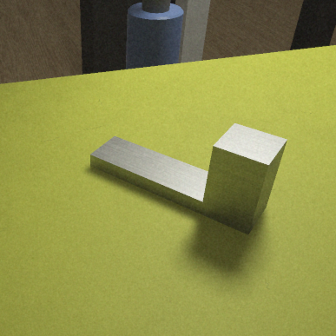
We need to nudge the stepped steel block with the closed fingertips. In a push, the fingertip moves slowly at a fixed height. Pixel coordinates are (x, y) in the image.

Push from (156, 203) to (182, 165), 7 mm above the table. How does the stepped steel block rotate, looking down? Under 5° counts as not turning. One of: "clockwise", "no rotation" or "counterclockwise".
clockwise
